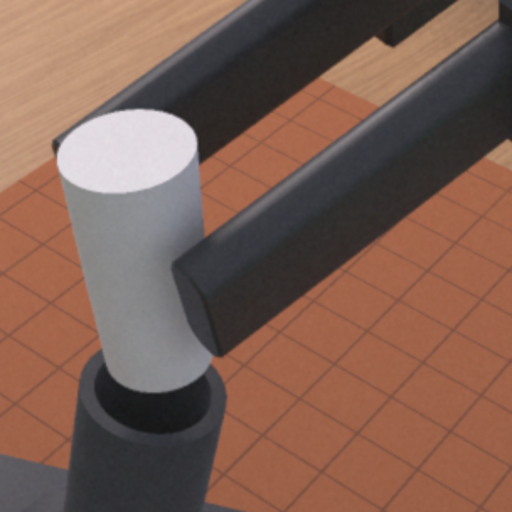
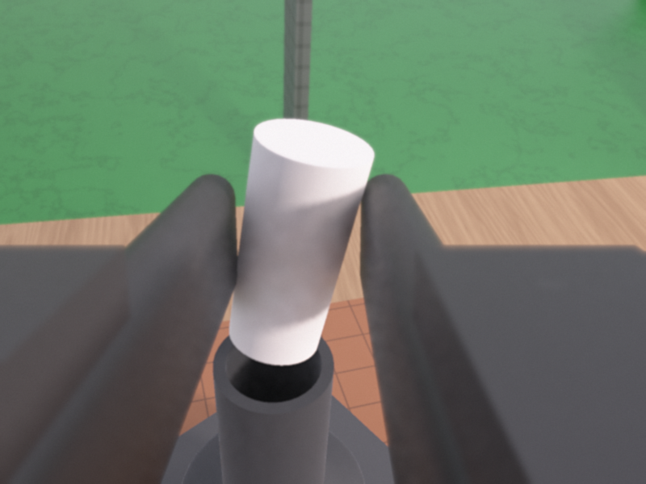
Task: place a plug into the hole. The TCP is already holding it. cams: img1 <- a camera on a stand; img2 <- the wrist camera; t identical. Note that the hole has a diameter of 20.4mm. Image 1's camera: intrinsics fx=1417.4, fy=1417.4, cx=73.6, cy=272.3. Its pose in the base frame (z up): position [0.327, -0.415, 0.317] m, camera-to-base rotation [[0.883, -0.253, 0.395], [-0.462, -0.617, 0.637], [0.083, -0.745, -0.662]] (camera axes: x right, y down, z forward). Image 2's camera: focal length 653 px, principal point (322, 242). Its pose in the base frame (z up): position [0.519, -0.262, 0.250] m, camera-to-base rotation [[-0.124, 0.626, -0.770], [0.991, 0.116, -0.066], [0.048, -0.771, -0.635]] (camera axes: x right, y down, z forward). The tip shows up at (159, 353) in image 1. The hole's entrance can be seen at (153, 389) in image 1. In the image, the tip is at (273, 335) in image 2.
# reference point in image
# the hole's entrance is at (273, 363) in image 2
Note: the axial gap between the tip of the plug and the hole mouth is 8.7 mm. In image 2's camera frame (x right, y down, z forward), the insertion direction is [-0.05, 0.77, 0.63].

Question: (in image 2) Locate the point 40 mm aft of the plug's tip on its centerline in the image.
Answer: (312, 152)

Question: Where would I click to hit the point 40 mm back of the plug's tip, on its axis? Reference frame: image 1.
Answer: (128, 161)

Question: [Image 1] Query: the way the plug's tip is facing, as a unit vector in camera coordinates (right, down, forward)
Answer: [0.15, 0.76, 0.64]

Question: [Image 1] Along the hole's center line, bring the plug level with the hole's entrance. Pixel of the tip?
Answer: (153, 389)

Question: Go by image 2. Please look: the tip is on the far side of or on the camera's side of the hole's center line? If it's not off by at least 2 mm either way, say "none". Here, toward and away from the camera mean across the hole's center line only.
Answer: none

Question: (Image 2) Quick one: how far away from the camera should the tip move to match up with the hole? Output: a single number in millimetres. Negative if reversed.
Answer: 0.0

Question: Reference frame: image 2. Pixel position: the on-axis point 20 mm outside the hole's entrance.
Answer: (273, 294)

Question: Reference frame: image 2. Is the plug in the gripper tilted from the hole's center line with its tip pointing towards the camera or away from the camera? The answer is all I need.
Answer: towards

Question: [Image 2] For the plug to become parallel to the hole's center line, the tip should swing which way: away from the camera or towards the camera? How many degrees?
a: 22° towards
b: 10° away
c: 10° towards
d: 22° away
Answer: b

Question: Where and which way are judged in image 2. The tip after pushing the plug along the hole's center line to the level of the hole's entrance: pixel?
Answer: (273, 363)

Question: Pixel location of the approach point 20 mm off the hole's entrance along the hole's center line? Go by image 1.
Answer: (167, 304)

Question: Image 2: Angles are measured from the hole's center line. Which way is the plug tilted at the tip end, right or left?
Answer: Left

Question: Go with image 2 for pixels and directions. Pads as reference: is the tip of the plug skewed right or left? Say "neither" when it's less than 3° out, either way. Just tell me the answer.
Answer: left

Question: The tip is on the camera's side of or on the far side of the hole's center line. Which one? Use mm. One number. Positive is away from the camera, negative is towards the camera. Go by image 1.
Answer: 0.0
